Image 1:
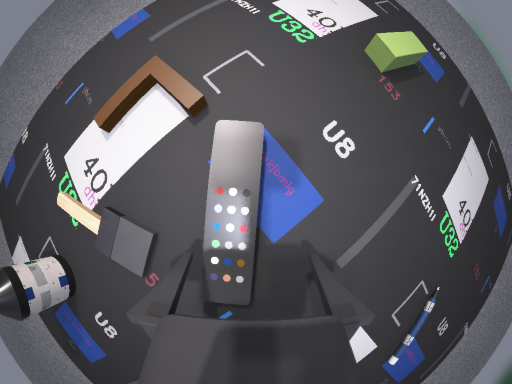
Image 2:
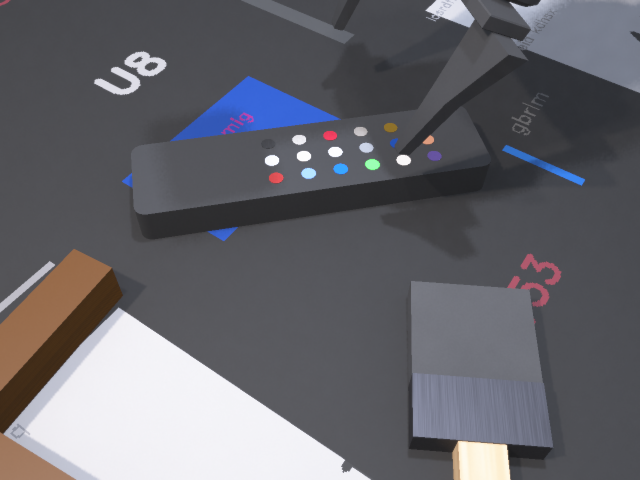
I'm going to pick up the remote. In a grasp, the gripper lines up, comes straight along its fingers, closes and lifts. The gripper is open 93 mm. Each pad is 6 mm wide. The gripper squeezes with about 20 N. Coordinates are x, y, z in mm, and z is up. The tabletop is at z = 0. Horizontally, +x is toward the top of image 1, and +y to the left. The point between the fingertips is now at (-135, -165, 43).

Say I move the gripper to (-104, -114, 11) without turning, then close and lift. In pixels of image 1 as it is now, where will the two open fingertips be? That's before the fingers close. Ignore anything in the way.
(152, 213) and (244, 216)

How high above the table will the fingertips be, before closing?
11 mm

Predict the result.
A finger hits the remote on the way in.

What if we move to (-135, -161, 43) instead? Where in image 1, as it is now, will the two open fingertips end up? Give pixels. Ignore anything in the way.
(187, 254) and (303, 256)
